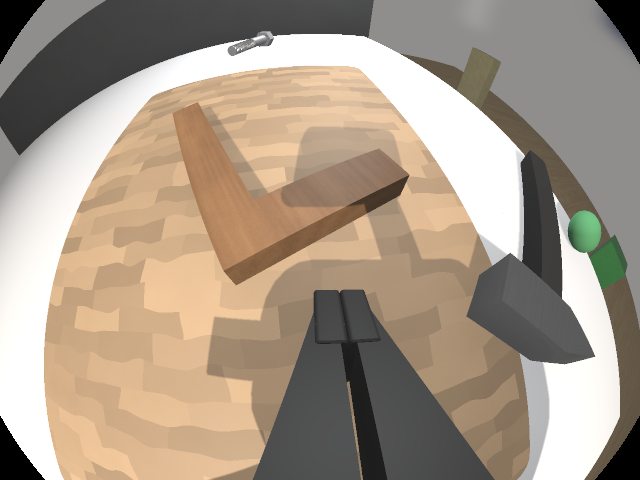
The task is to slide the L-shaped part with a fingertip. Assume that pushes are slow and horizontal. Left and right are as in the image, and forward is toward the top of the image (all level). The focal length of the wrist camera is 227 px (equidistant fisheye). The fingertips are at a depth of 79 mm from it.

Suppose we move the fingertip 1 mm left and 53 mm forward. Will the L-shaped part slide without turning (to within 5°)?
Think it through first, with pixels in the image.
The push goes from (337, 311) to (330, 197).
In the image, it goes mostly up.
The center of mass is at (238, 167).
The push's line passes right of the center of mass.
Pushing up, right of the center of mass, turns it counterclockwise.
Answer: No.

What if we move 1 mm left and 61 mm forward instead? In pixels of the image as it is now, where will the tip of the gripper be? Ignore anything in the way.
(330, 185)

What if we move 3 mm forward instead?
(337, 303)
